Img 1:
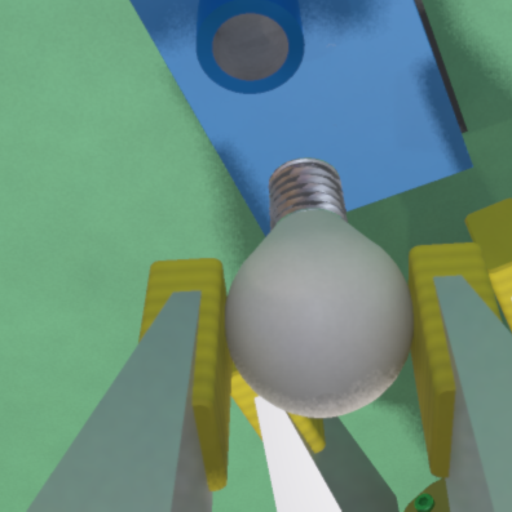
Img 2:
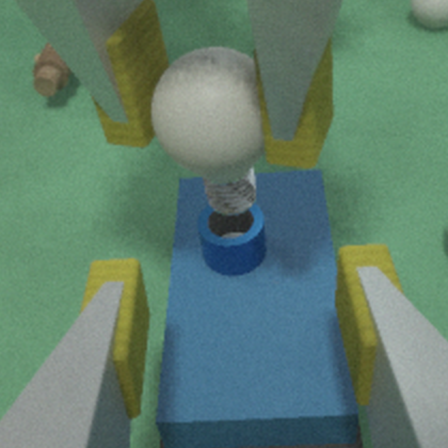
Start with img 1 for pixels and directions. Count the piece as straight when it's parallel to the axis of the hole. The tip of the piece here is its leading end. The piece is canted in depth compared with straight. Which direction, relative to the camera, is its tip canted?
Toward the camera

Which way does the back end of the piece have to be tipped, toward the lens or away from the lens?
Toward the lens

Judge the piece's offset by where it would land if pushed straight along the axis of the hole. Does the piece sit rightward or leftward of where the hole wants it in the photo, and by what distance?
Rightward, 7.2 mm

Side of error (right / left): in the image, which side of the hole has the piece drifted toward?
Right

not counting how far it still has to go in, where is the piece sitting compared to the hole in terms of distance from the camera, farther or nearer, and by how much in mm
farther, 12.6 mm
